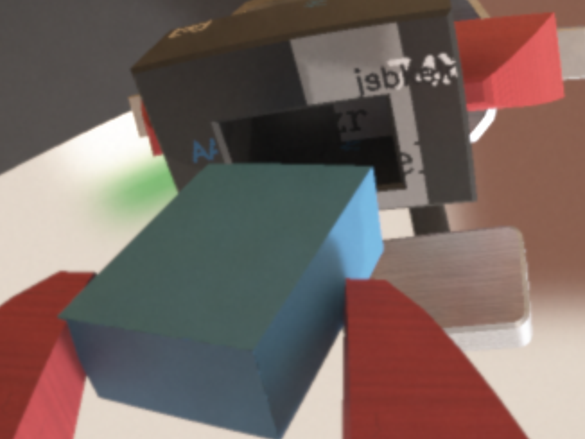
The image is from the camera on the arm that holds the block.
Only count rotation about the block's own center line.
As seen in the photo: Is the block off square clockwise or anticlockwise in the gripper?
Anticlockwise
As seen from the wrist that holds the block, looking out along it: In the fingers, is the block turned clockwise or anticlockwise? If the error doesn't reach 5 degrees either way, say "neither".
Anticlockwise
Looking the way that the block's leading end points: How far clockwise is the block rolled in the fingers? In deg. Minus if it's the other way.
-12
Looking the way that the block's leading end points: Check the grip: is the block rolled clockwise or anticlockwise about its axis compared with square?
Anticlockwise
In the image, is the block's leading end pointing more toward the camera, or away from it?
Away
